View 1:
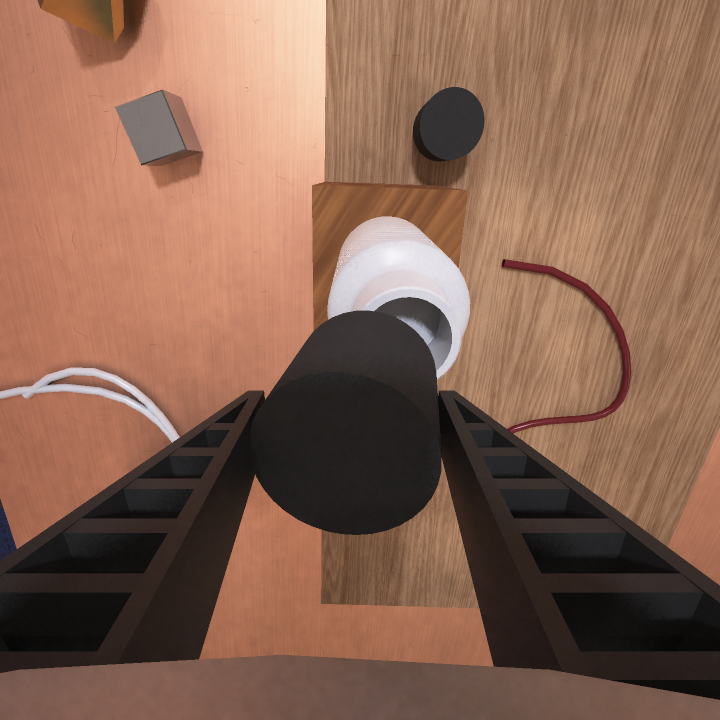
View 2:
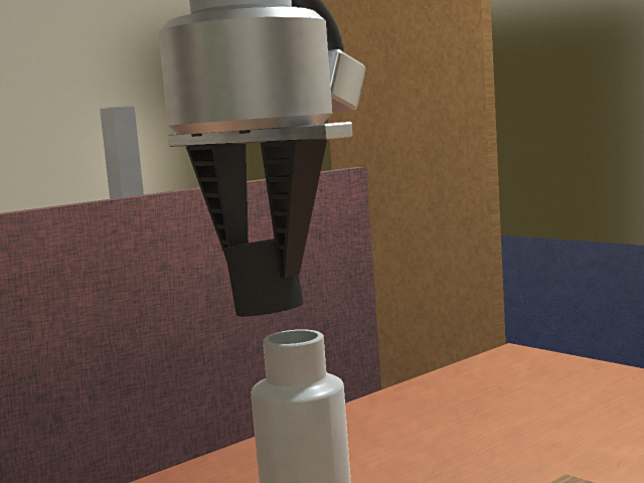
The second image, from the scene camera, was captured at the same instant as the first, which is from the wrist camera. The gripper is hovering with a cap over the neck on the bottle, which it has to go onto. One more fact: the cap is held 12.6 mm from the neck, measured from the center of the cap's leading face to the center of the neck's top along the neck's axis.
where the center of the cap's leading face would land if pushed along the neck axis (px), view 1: (365, 355)
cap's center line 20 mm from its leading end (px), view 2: (262, 266)
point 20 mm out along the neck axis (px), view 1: (416, 376)
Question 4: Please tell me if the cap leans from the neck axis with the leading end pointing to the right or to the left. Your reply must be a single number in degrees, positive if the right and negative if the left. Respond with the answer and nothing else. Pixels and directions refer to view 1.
8
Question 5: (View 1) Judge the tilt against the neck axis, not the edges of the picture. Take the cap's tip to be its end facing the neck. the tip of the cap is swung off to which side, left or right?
right
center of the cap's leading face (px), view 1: (366, 376)
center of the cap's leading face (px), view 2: (270, 309)
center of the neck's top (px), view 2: (293, 337)
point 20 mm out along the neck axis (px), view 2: (289, 294)
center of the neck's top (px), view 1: (406, 341)
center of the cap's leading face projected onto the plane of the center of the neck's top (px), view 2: (272, 336)
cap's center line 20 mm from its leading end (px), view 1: (353, 423)
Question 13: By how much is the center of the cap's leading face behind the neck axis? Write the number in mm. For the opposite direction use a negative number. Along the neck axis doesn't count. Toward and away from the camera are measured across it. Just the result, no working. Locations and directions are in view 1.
2.0
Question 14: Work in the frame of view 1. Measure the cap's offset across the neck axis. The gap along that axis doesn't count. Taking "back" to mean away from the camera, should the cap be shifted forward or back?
forward
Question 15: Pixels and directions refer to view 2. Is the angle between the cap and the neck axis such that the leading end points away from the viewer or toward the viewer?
toward
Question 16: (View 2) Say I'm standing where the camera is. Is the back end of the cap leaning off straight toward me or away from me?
Away
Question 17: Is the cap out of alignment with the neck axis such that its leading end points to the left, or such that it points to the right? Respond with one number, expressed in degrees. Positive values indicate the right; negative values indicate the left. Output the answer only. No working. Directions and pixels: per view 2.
5
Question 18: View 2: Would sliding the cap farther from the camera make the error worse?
Yes
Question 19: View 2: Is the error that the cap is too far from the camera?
Yes
